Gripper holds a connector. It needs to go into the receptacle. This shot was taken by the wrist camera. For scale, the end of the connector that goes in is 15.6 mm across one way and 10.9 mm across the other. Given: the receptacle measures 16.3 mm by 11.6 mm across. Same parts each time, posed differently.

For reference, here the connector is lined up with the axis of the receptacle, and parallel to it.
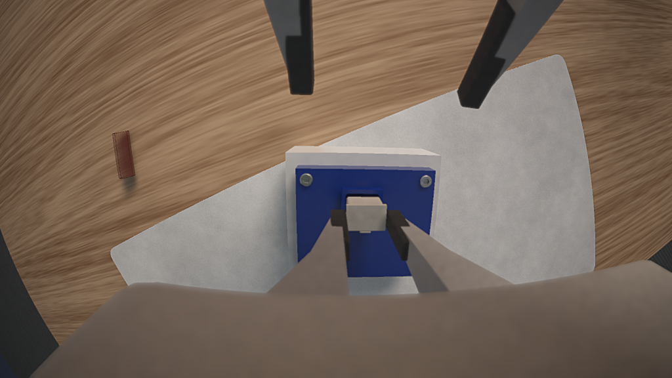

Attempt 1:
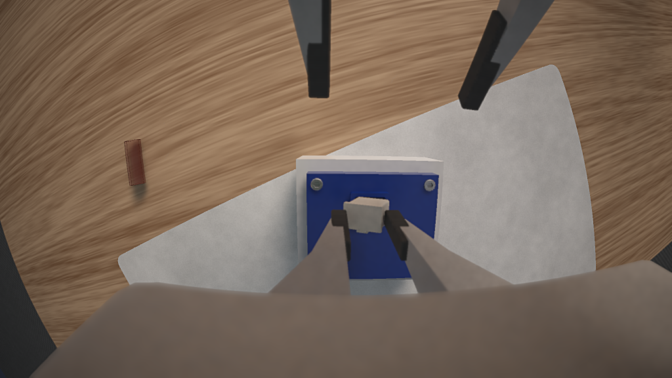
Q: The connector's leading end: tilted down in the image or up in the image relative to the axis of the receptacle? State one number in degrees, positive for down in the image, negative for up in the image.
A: -1
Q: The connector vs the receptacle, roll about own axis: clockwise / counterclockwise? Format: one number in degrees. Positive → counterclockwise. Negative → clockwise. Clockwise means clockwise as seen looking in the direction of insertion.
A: 0
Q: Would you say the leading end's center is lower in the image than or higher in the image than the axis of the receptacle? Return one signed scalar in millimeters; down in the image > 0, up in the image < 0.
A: -2
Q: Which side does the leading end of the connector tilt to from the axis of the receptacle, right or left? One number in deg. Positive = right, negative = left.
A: 25
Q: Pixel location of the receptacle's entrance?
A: (370, 208)

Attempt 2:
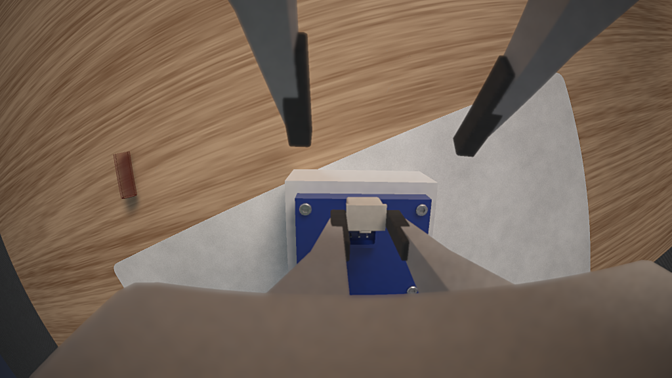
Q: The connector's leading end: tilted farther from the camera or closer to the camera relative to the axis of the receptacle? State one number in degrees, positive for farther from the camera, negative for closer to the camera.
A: 0
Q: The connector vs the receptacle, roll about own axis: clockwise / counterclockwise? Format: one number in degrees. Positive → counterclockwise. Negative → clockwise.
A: 0
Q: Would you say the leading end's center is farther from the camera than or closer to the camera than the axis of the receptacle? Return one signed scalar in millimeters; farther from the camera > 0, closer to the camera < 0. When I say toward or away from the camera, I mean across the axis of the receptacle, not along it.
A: -14
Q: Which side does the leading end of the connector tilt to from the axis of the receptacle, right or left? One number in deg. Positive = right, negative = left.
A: -1
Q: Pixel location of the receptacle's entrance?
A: (359, 234)
